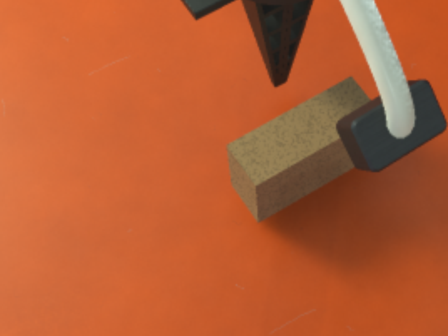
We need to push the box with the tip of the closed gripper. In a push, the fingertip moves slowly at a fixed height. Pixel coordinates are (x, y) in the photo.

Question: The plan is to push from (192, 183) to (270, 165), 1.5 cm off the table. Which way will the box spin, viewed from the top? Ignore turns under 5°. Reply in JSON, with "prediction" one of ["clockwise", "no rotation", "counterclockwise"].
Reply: {"prediction": "no rotation"}
